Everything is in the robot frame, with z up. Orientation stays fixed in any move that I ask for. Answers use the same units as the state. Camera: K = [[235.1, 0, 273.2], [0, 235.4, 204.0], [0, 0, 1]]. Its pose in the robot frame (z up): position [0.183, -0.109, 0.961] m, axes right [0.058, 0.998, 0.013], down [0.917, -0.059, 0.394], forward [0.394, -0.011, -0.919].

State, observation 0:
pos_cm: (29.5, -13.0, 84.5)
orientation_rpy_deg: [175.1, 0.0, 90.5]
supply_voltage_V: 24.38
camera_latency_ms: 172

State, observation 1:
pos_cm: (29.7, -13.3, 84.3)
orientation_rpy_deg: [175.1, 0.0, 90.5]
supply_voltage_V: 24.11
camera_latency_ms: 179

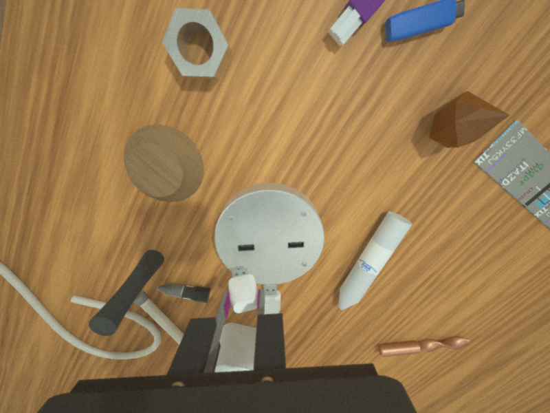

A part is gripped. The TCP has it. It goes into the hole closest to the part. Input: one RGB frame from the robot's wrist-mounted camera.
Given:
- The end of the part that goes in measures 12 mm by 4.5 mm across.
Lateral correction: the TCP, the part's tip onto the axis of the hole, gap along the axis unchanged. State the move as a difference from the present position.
(-1.3, 0.5, 0.0)
